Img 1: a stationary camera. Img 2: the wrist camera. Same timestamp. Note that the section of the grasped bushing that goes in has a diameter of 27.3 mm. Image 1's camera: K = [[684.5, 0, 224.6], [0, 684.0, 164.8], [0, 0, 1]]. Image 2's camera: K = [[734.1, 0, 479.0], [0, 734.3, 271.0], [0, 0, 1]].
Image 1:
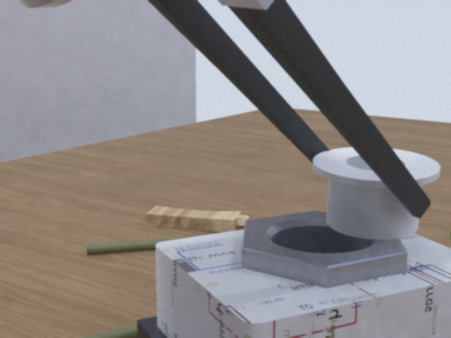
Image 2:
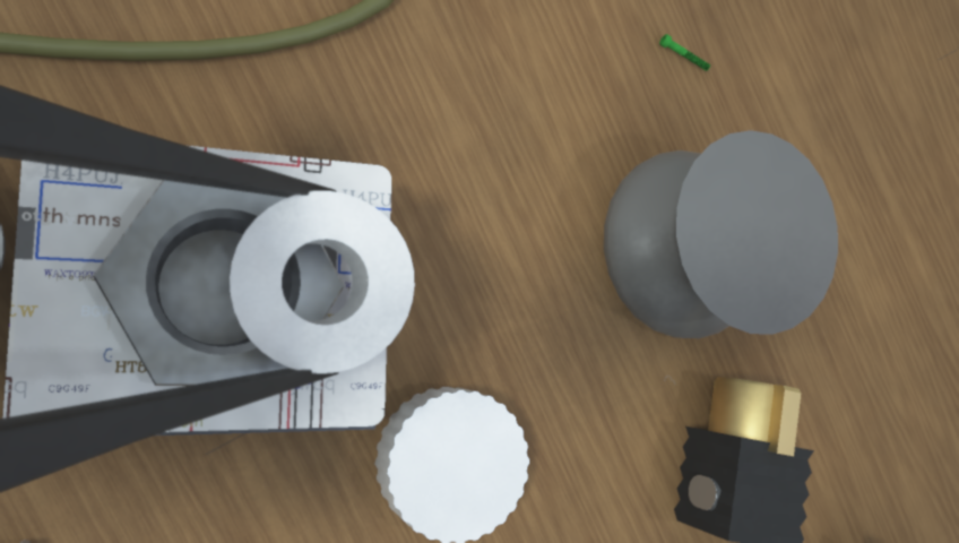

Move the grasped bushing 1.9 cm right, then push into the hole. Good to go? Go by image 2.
Not yet. That move goes the wrong way. Swing the grasped bushing's rear end 3° up in the image, pivoting on its lower end. Move the grasped bushing 1.9 cm left. Then guide it straight in.

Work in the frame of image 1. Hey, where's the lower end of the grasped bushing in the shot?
[371, 222]

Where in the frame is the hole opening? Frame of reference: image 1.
[320, 234]

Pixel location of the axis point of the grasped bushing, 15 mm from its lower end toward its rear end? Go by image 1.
[374, 175]

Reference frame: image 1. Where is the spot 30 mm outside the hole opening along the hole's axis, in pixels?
[323, 133]

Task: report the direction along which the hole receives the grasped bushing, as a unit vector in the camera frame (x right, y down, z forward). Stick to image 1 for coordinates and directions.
[0.00, 0.98, 0.22]

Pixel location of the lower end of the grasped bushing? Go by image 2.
[313, 282]

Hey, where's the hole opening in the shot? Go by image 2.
[226, 281]

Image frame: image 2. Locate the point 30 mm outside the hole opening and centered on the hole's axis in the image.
[233, 271]

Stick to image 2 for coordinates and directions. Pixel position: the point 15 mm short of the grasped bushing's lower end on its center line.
[323, 282]

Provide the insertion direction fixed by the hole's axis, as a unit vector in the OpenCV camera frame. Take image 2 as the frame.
[-0.37, 0.07, 0.93]

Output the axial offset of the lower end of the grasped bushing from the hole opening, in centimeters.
0.1 cm

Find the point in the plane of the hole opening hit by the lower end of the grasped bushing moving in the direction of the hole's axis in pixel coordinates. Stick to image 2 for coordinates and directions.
[313, 282]

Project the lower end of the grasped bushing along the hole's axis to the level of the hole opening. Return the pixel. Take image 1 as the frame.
[371, 225]

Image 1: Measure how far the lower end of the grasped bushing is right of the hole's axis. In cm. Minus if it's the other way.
1.5
